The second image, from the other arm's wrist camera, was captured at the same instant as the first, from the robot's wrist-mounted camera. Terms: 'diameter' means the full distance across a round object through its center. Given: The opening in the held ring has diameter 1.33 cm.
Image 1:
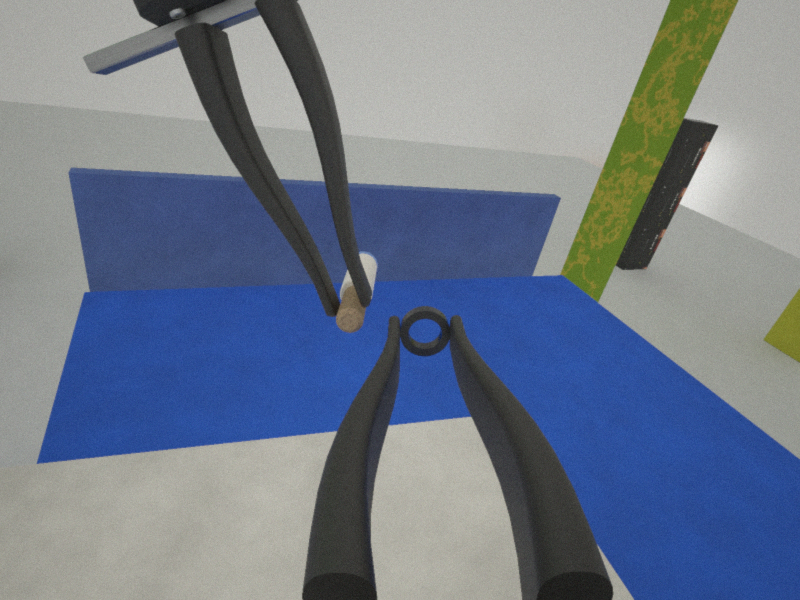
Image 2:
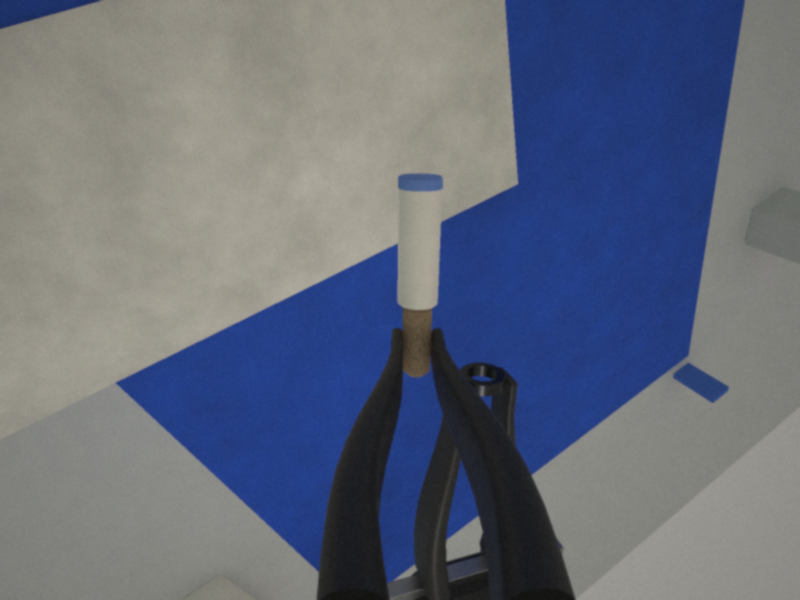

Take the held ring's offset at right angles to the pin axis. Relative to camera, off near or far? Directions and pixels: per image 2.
Far
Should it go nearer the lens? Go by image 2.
Yes
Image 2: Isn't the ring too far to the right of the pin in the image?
Yes
